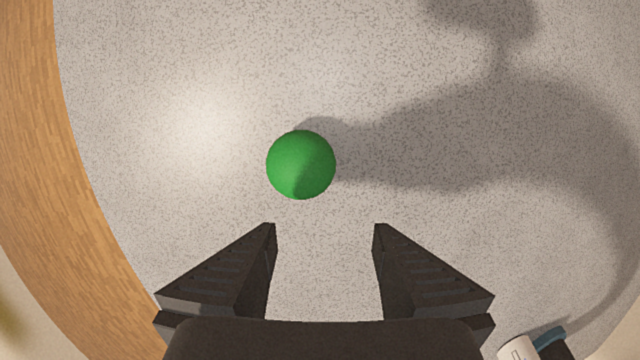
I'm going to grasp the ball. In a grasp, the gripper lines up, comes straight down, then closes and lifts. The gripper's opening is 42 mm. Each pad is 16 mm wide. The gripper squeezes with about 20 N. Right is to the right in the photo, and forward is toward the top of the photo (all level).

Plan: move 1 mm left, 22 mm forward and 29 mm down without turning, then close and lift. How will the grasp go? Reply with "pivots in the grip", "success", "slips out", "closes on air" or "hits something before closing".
hits something before closing

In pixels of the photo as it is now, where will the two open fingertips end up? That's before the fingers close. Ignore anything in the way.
(280, 166) and (365, 166)
